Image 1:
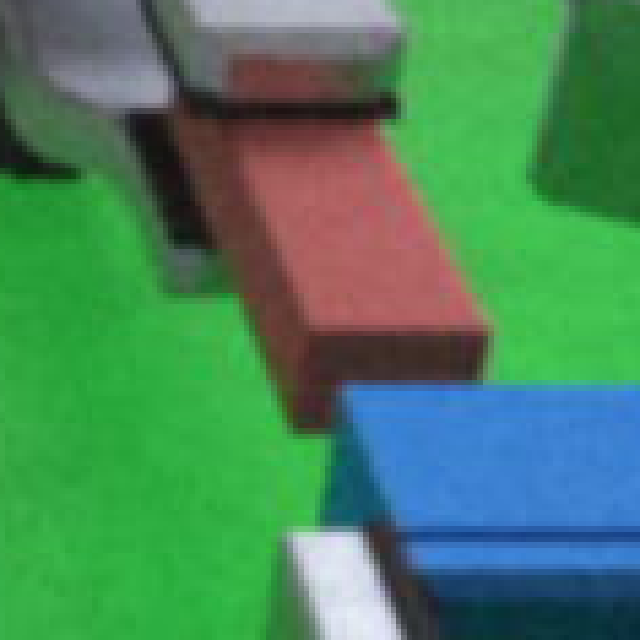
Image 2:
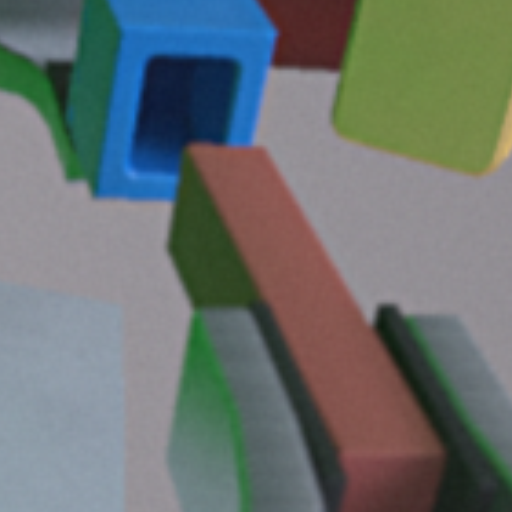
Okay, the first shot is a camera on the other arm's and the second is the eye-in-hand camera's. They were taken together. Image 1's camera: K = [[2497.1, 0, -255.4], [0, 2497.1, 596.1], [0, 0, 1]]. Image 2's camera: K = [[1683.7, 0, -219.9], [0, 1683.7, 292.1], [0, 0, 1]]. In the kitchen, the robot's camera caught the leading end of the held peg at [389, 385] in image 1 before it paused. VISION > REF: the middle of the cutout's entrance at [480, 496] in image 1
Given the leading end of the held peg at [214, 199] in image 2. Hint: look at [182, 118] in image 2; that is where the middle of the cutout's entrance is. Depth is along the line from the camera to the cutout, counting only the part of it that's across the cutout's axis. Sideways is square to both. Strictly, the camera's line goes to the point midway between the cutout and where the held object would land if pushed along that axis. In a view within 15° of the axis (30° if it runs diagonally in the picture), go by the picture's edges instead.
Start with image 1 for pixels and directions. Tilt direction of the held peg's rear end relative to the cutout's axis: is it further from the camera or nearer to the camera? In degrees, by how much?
3 deg nearer
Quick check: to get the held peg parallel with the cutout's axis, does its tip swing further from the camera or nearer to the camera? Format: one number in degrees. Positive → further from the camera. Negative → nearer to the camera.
-3
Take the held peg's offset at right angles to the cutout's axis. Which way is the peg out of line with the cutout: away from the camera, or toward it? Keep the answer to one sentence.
It is out of line toward the camera.
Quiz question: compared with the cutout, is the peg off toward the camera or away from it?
Toward it
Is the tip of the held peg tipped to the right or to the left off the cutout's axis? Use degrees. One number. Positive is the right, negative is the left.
+1
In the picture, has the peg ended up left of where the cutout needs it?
Yes
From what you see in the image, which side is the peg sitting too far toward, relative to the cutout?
The left
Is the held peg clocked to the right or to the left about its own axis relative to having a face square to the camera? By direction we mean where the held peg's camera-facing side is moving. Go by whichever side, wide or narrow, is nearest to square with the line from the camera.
Right
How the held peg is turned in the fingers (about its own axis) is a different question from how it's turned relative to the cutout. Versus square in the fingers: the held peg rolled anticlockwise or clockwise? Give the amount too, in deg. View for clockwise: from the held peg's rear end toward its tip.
0 deg
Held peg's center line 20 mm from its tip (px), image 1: [329, 255]
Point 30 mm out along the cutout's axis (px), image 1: [387, 297]
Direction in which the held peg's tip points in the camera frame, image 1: [0.03, 0.58, -0.81]
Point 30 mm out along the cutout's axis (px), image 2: [242, 245]
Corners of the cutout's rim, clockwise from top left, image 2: [146, 56], [239, 60], [216, 178], [126, 174]
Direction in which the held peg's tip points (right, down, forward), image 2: [-0.03, -0.54, 0.84]
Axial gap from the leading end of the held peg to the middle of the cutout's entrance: 13 mm
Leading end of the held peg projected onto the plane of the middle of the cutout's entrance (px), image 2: [191, 149]
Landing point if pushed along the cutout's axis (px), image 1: [429, 475]
